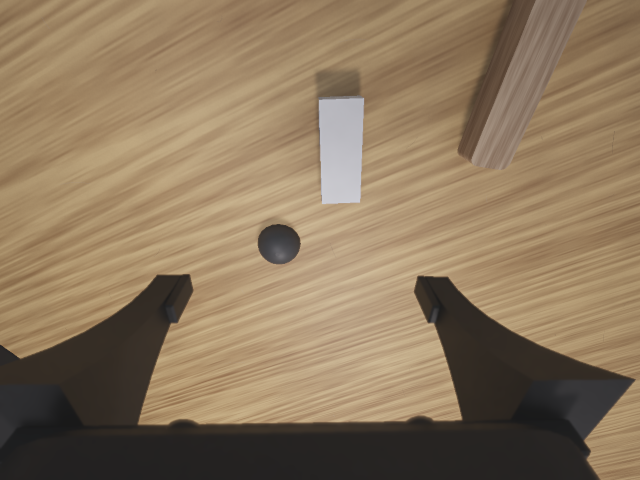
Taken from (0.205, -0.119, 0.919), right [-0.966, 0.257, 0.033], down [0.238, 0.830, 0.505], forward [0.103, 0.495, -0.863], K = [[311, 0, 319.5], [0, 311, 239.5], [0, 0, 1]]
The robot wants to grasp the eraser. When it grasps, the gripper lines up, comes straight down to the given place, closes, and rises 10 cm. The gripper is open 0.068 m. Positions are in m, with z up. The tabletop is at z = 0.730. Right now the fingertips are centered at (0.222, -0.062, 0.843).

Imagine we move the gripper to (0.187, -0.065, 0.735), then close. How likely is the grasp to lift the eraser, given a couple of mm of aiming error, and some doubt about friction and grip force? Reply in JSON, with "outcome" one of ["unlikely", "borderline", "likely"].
{"outcome": "likely"}
